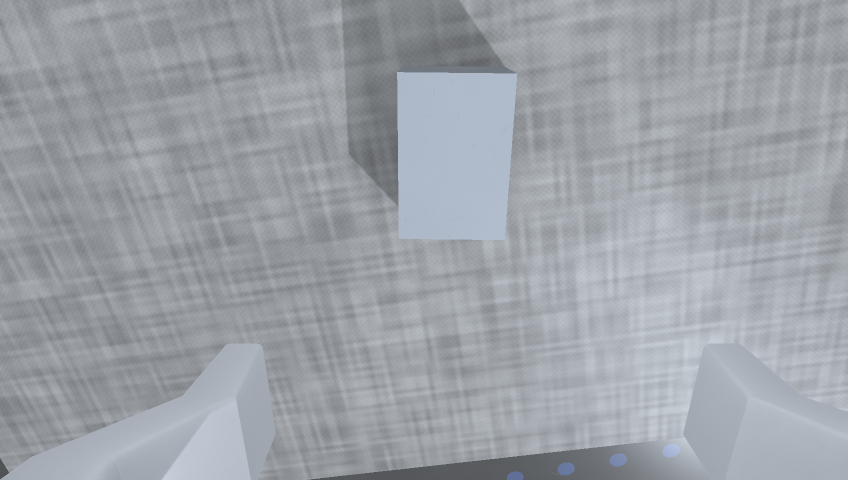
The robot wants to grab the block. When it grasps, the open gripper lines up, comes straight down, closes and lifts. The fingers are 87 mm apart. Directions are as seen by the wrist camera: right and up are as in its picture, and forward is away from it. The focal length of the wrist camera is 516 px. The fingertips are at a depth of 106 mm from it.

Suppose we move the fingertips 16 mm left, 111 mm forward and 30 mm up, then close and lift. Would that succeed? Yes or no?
No
